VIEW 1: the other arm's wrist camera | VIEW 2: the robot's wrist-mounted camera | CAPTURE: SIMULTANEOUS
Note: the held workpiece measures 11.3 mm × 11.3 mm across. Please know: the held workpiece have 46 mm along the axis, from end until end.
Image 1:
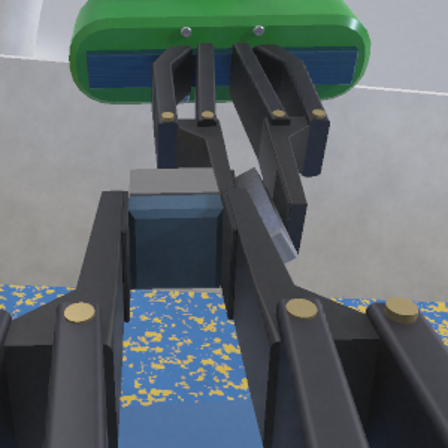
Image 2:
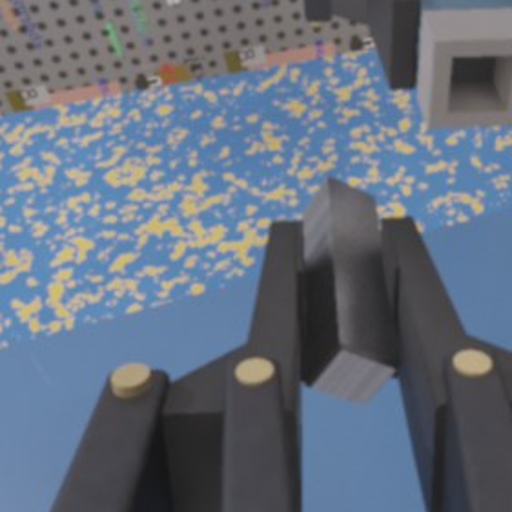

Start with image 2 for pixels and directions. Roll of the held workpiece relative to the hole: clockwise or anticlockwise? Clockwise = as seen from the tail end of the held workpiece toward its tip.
clockwise

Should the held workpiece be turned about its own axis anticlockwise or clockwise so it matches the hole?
anticlockwise

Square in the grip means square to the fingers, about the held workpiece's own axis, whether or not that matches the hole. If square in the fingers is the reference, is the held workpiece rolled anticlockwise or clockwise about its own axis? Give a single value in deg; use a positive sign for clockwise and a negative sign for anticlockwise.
30.2

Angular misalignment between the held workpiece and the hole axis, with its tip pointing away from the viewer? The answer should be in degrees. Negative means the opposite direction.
0.0

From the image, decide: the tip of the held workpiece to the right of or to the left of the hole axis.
left

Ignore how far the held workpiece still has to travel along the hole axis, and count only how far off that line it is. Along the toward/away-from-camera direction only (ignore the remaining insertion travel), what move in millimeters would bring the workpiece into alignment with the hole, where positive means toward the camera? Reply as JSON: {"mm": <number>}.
{"mm": 13}

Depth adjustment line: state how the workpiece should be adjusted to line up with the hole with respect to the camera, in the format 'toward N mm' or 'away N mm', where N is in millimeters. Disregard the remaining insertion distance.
toward 13 mm
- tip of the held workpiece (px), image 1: (273, 252)
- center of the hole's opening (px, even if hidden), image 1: (171, 204)
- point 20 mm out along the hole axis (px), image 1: (168, 173)
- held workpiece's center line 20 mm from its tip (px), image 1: (260, 219)
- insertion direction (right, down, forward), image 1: [0.01, 0.37, -0.93]
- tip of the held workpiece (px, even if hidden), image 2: (337, 203)
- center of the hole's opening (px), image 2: (480, 84)
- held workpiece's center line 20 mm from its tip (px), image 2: (343, 268)
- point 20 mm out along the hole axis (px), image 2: (504, 136)
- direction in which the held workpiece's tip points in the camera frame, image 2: [-0.03, -0.56, 0.83]
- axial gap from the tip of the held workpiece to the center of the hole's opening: 10 mm
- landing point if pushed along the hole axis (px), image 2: (335, 175)
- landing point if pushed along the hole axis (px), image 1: (280, 272)
